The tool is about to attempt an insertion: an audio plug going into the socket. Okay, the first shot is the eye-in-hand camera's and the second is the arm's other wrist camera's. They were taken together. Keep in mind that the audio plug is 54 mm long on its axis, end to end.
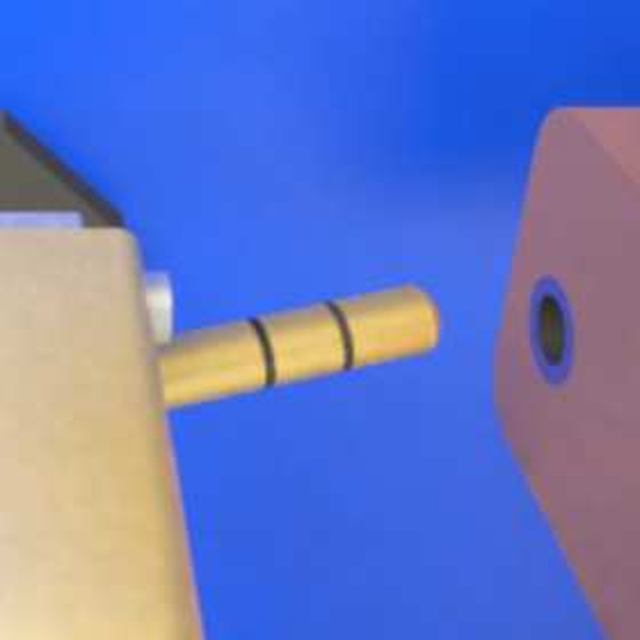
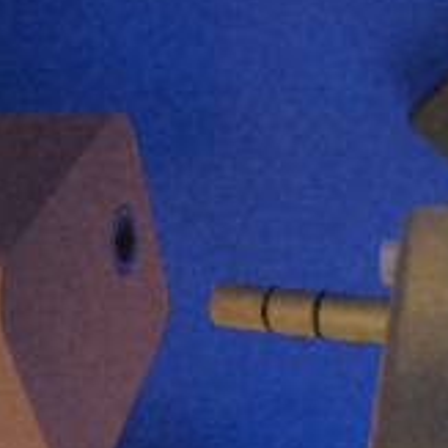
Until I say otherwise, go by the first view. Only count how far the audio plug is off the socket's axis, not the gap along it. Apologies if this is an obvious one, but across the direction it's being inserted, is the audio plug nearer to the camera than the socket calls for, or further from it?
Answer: nearer
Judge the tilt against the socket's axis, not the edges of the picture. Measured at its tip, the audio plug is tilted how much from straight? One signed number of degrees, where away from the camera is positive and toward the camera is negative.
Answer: +6.9°
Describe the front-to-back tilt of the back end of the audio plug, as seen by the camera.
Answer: Leaning toward the camera
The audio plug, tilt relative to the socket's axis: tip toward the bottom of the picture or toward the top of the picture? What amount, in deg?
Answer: 11.3° up
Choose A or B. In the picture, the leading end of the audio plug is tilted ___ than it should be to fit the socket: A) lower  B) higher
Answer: B
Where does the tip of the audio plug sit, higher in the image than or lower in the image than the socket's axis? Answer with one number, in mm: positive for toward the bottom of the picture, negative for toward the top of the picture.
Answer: -1.3
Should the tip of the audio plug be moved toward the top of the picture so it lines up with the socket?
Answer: no
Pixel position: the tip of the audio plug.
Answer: [428, 316]
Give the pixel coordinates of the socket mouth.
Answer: [551, 330]
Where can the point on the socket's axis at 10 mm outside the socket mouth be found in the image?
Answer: [450, 330]
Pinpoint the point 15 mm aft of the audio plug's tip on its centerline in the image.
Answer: [277, 348]
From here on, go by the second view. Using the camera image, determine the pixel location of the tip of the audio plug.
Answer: [215, 302]
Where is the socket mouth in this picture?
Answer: [124, 240]
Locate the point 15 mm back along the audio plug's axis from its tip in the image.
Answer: [311, 312]
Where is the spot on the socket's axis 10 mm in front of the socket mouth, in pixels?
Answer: [188, 243]
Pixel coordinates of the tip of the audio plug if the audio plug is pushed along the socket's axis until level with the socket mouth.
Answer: [120, 297]
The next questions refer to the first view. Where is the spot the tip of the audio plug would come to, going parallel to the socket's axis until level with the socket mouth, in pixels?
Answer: [586, 316]
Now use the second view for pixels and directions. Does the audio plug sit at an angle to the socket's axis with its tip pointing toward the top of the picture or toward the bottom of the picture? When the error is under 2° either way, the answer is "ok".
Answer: up
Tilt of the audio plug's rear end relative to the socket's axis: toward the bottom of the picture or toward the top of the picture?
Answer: down
